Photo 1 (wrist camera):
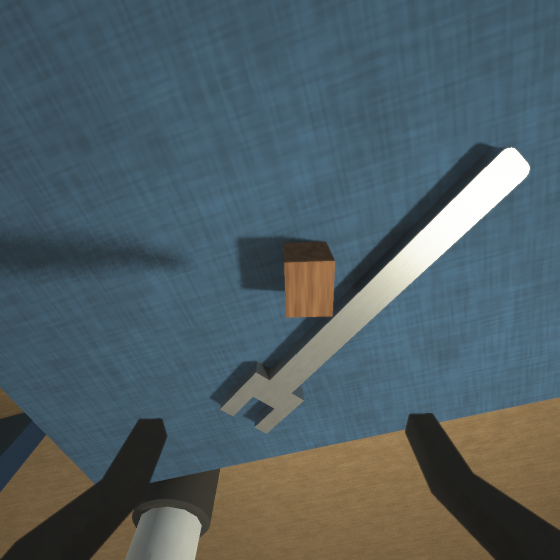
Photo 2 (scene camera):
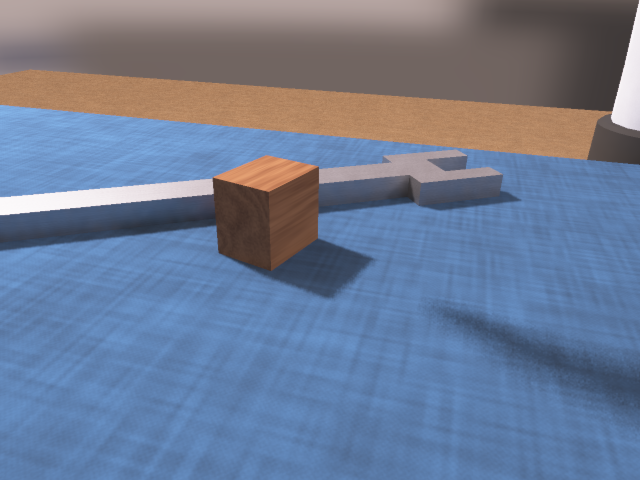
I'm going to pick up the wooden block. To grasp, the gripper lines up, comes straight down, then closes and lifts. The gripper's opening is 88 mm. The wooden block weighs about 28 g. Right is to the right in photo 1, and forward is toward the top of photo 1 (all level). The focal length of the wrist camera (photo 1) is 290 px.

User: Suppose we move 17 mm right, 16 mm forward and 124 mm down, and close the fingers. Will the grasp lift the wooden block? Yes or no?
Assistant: Yes

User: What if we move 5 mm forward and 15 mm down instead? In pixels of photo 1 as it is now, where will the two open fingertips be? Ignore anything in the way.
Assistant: (176, 385) and (394, 381)

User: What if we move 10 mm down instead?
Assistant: (174, 405) and (396, 401)
